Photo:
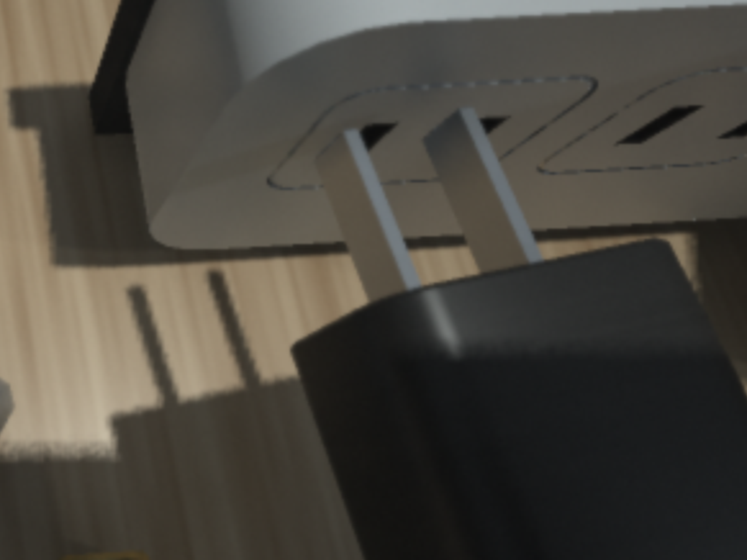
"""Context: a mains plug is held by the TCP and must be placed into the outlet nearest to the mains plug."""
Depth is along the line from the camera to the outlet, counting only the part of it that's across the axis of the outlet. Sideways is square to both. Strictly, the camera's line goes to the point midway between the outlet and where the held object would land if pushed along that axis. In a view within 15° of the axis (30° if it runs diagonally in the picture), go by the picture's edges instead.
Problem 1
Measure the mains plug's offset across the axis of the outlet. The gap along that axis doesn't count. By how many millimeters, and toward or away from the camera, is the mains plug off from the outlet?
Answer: 11 mm toward the camera.
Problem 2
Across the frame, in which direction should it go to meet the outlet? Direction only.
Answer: right
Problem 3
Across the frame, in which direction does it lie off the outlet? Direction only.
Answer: left
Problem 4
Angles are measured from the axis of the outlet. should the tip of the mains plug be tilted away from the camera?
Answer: yes
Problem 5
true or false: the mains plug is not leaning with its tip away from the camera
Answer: true
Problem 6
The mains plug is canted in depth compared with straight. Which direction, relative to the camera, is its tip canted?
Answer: Toward the camera
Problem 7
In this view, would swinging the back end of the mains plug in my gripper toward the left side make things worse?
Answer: No
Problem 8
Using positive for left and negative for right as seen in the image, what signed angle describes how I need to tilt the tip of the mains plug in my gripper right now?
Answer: -6°
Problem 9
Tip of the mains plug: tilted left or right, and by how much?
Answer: Left by 6°
